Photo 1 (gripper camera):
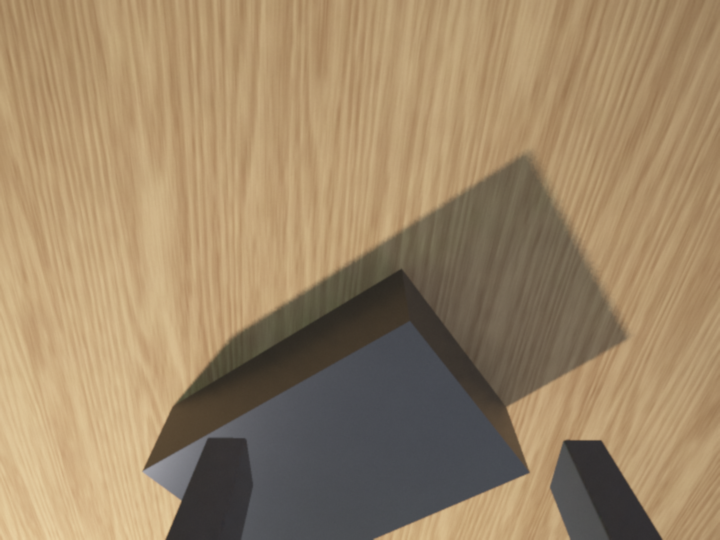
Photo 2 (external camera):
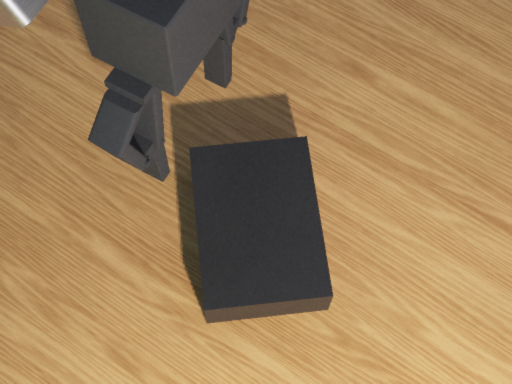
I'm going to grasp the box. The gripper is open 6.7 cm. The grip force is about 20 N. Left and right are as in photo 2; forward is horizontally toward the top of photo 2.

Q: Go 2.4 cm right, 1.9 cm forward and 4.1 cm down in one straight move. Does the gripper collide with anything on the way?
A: No.
